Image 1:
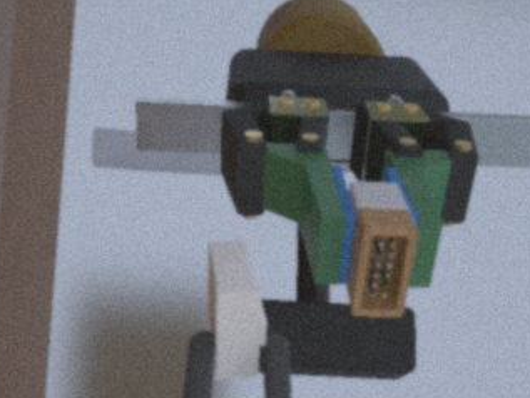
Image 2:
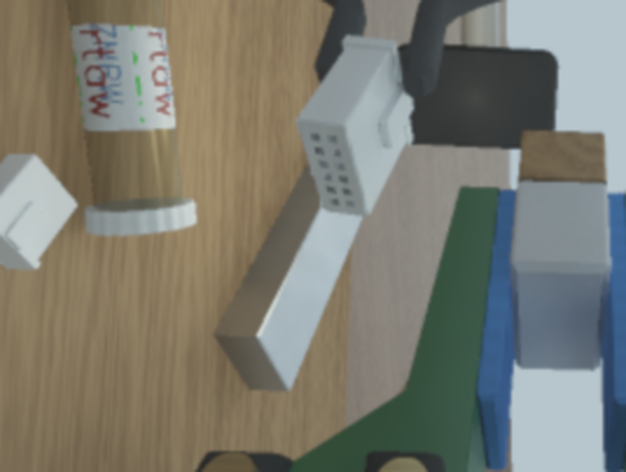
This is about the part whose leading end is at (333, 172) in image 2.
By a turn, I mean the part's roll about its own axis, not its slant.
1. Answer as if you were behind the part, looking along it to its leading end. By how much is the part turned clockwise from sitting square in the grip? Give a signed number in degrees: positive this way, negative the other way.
0
